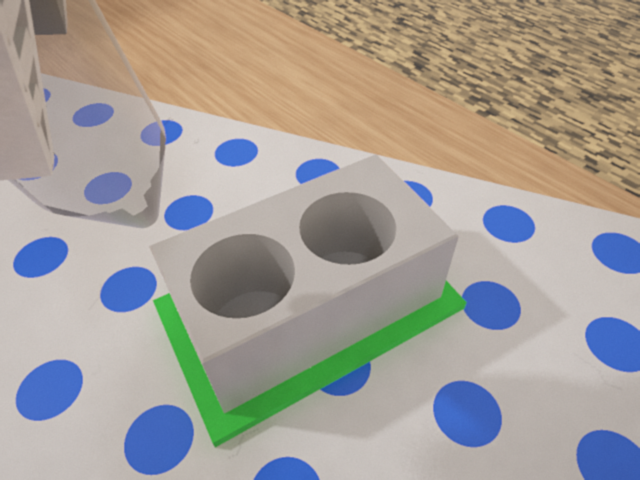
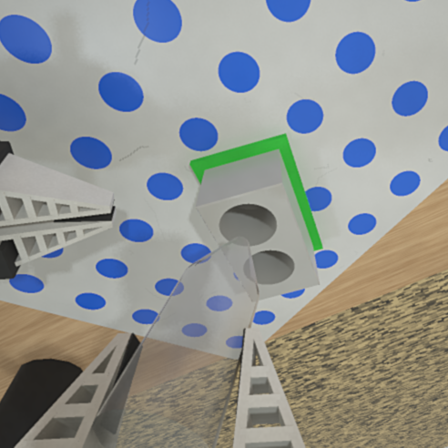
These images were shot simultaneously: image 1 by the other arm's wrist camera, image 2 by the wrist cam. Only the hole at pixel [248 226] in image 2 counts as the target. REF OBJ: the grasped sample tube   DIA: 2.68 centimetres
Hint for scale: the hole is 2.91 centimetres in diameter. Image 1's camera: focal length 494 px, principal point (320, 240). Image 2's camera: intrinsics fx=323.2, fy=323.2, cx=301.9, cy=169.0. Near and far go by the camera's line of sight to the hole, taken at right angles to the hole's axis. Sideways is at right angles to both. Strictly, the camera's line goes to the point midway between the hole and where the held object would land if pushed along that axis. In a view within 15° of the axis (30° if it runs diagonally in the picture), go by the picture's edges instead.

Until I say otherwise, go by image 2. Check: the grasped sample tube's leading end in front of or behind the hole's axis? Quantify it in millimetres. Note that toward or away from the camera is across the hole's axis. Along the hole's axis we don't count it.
in front, 18.2 mm
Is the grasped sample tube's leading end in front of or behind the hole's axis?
in front
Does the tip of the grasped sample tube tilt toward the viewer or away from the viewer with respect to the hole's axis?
away
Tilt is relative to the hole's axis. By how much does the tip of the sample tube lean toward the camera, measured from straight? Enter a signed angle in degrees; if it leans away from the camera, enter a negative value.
-5°
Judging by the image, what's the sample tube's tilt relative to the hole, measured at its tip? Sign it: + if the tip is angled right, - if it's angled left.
14°
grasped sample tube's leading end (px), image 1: (144, 215)
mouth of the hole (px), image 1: (242, 273)
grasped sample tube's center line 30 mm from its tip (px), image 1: (77, 131)
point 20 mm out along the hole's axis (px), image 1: (231, 225)
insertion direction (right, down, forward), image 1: [0.02, 0.65, 0.76]
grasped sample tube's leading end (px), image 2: (241, 243)
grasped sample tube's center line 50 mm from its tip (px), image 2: (186, 366)
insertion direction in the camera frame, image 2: [-0.11, -0.55, 0.83]
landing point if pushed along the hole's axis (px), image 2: (243, 197)
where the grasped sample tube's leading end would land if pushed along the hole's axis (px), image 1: (176, 289)
